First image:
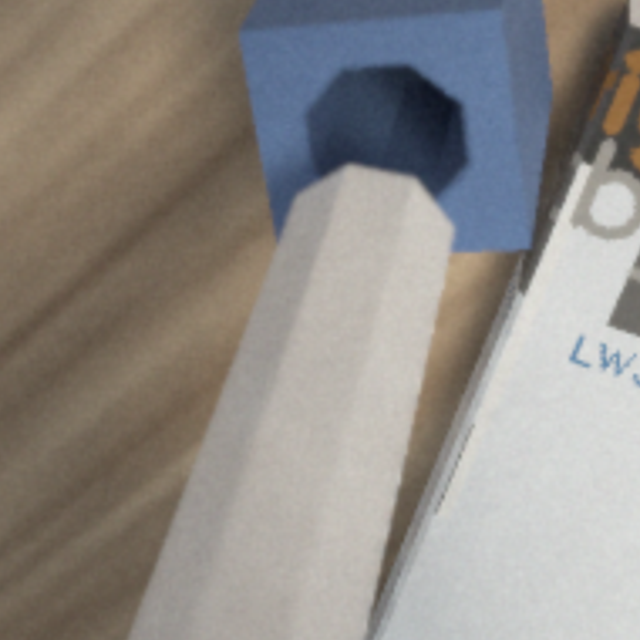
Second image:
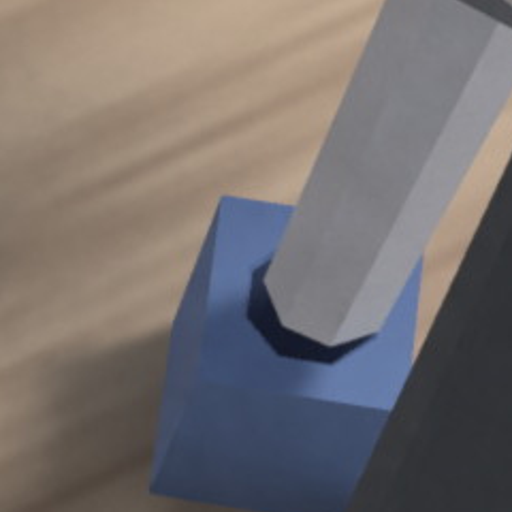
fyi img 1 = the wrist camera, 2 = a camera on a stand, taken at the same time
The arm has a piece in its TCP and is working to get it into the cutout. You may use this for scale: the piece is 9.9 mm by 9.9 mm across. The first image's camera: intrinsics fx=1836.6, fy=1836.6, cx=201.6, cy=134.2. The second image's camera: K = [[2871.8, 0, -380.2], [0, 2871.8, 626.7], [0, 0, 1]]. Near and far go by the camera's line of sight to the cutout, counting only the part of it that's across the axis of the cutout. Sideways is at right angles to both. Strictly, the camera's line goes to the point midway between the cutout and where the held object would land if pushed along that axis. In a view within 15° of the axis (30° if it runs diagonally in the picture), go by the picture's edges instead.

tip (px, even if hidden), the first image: (372, 232)
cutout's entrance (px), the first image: (385, 141)
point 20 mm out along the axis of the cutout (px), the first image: (336, 293)
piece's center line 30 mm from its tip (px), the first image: (277, 551)
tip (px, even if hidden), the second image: (329, 287)
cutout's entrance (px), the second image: (312, 302)
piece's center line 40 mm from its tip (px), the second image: (444, 53)
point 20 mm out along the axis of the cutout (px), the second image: (367, 190)
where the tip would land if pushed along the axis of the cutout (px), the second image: (308, 329)
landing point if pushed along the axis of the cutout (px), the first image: (389, 175)
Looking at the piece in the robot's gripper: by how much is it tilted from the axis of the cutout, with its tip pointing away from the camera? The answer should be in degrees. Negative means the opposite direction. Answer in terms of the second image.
3
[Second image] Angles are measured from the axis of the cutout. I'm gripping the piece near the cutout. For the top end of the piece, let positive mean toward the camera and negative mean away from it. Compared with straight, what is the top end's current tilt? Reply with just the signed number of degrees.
3
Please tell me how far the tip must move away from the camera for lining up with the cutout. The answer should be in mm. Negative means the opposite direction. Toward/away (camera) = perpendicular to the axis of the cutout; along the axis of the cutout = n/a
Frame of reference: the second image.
2.4
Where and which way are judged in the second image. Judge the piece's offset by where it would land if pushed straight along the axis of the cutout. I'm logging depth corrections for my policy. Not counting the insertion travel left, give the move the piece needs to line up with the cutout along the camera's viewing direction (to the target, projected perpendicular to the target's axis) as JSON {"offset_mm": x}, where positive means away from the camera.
{"offset_mm": 2.4}
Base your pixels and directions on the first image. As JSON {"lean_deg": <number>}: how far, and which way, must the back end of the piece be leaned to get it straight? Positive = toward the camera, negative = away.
{"lean_deg": 3}
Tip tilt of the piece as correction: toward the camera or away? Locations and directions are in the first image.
As correction, the tip should be tilted 3° away from the camera.
